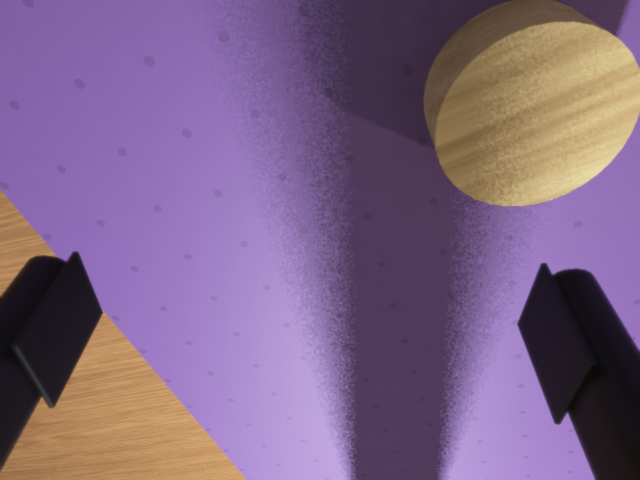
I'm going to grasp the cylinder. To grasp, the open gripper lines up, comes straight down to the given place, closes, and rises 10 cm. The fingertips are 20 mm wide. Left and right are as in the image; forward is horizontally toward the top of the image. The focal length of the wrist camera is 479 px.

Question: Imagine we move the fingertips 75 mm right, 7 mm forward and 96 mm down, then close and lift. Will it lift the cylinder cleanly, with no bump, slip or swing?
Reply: Yes
